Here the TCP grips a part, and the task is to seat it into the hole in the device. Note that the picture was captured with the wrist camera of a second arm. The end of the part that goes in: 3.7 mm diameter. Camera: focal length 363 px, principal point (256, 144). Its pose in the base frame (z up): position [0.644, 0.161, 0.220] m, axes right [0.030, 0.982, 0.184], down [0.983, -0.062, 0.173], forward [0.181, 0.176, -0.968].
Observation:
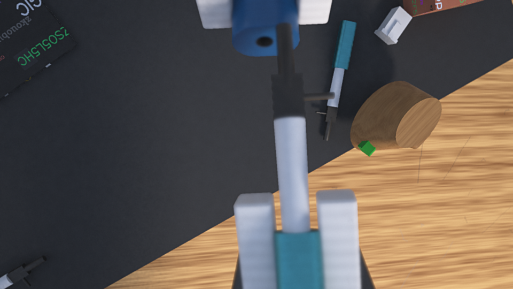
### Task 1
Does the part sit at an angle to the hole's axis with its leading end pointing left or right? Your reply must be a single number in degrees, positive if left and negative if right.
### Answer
0.8
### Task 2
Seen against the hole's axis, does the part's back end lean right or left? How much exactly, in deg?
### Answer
0.8° right
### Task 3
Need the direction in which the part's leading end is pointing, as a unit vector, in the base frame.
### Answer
[-0.96, 0.03, -0.29]
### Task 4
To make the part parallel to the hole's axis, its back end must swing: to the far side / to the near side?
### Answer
Near side
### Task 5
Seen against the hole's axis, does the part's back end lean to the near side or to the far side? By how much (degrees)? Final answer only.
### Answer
14.7° to the far side
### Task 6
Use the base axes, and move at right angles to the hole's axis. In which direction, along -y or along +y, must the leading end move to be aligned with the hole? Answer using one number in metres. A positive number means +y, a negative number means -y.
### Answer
-0.0028
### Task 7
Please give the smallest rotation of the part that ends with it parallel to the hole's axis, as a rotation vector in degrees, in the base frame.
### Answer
[1, -14, -4]
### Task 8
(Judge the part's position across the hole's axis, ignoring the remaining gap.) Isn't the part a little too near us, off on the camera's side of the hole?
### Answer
Yes
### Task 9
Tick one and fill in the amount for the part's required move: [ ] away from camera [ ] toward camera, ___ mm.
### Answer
Away from camera, 8.1 mm
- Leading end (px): (283, 25)
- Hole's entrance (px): (264, 41)
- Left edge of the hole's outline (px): (256, 42)
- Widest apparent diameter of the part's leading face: 16 px
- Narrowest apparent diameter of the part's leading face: 7 px
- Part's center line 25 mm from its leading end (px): (290, 136)
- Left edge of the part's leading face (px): (275, 26)
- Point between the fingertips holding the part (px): (294, 196)
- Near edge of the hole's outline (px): (264, 36)
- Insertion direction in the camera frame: [-0.02, -0.93, 0.36]
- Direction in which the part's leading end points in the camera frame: [-0.05, -0.99, 0.11]
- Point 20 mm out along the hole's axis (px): (266, 114)
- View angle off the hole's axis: 53.1°
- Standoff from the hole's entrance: 0.0020 m
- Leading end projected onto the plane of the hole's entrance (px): (283, 18)
